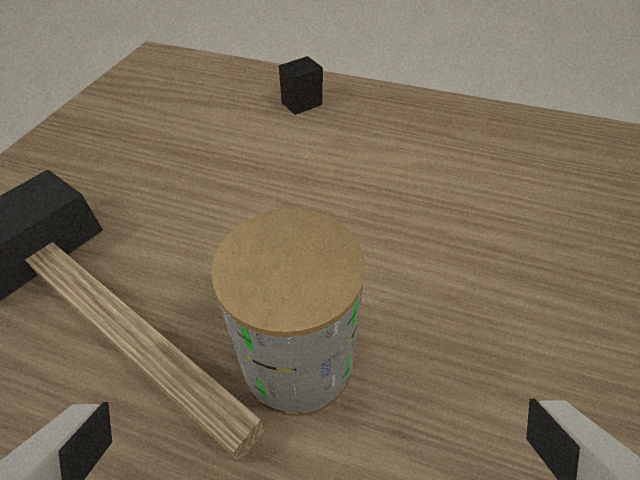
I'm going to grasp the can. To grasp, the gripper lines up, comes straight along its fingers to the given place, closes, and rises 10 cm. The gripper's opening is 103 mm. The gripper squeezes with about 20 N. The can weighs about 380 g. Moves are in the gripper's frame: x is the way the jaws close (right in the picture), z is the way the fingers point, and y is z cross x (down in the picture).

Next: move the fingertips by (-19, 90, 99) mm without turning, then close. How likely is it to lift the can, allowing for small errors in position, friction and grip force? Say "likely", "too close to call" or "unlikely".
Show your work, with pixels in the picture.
Open fingertips: (182, 467) and (383, 466)
Their height above the table: 32 mm
Way in: clear.
Between the pads: nothing. They close 42 mm short of it.
Answer: unlikely

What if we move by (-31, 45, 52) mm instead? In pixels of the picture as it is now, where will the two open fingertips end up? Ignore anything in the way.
(105, 449) and (372, 447)

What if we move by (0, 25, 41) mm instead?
(173, 417) and (464, 415)
